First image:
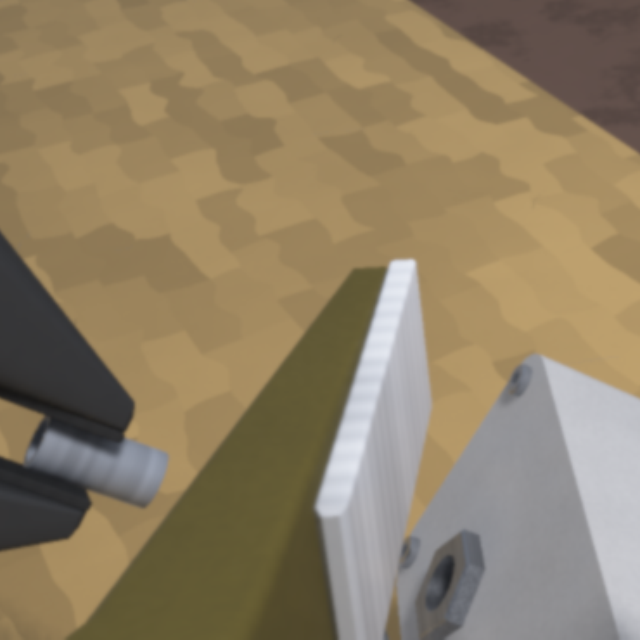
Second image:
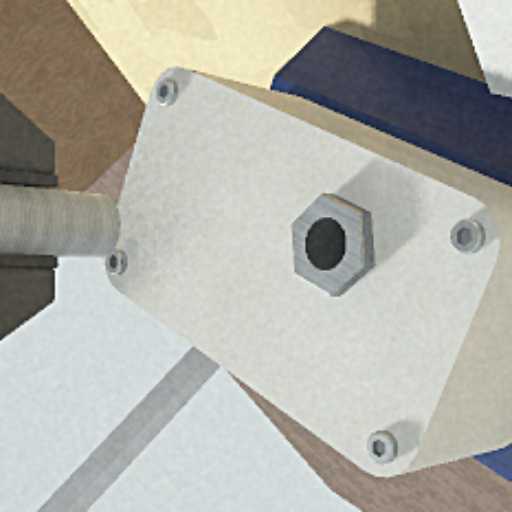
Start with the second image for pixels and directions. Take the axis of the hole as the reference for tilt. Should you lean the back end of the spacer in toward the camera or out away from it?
toward
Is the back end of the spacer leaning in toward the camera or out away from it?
away
